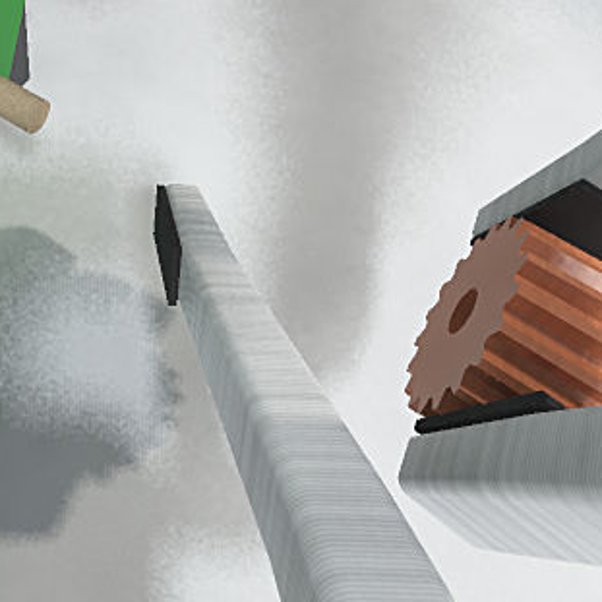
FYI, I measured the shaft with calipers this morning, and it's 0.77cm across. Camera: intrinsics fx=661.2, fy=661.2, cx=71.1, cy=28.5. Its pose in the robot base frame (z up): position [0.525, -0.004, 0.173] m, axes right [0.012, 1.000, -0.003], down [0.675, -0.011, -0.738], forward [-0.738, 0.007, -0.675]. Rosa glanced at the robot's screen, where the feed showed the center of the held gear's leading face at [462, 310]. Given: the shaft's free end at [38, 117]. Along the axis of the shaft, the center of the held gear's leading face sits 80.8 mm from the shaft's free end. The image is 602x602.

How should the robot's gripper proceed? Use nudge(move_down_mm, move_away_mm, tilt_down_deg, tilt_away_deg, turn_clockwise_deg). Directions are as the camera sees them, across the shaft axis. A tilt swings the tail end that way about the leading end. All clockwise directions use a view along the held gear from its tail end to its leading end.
nudge(6.3, -4.6, -4, -5, 0)
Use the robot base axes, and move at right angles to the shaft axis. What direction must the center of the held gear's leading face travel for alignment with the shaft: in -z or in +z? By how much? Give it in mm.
+z, 0.2 mm
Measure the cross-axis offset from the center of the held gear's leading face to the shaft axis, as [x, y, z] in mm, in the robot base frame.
[6.3, -4.6, 0.2]
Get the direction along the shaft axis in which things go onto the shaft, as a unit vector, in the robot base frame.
[-0.59, -0.81, 0.00]
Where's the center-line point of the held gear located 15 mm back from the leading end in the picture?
[561, 371]
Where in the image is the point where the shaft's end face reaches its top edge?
[47, 101]
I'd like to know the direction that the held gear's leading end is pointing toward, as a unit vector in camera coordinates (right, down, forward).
[-0.81, -0.47, 0.36]
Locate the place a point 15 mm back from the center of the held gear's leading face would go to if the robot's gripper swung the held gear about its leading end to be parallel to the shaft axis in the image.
[567, 367]
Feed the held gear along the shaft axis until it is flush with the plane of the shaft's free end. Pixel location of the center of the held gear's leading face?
[61, 95]
